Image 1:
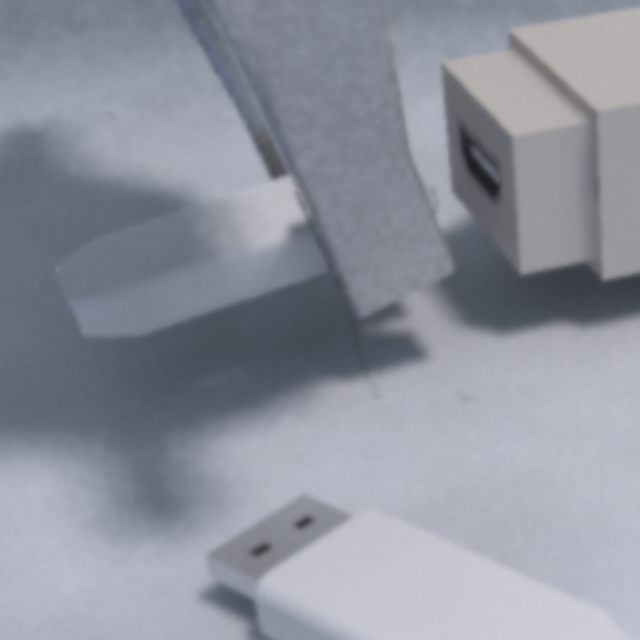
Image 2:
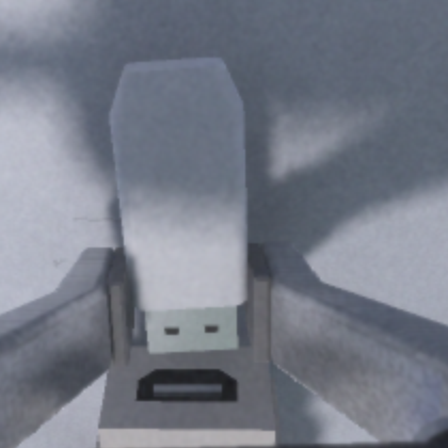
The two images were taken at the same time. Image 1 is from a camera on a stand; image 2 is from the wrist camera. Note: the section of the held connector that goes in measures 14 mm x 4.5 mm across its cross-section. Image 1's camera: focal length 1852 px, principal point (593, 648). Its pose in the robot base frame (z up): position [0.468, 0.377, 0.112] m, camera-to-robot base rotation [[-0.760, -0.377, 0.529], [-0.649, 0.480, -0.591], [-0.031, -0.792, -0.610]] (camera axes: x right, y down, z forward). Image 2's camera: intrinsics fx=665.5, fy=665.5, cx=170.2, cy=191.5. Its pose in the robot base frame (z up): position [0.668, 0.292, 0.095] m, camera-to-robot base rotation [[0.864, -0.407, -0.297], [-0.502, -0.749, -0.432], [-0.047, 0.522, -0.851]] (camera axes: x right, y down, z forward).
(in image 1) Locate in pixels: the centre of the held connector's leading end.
(419, 185)
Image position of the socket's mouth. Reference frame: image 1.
(480, 165)
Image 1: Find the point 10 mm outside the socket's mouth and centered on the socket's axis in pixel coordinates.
(404, 180)
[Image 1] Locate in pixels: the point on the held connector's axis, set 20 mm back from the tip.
(269, 235)
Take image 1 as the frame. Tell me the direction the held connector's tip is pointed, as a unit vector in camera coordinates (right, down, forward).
[0.90, -0.36, 0.23]
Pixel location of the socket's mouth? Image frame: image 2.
(187, 385)
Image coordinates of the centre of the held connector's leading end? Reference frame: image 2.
(193, 343)
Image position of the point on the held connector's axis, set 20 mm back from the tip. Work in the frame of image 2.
(185, 233)
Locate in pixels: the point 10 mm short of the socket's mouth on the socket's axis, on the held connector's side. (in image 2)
(185, 340)
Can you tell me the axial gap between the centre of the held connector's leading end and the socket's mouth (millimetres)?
8
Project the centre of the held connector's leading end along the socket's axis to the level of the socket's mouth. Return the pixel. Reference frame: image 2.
(194, 377)
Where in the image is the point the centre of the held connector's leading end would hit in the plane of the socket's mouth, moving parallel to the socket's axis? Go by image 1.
(478, 174)
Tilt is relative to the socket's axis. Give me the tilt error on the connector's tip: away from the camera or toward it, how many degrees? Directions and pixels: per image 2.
Toward the camera, 7.1°
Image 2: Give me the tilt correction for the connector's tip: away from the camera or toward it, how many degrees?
Away from the camera, 7.1°
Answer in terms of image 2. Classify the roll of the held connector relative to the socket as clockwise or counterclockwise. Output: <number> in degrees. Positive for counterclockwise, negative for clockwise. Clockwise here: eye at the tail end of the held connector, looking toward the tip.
2.7
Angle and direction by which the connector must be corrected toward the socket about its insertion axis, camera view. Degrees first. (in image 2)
2.7° clockwise
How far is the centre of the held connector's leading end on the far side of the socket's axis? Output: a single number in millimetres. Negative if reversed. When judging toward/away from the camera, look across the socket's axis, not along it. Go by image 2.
2
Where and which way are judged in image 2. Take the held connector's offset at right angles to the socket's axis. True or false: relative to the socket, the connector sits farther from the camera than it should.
True
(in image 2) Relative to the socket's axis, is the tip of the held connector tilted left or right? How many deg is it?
1.7° right
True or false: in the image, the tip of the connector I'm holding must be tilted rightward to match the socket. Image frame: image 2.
False
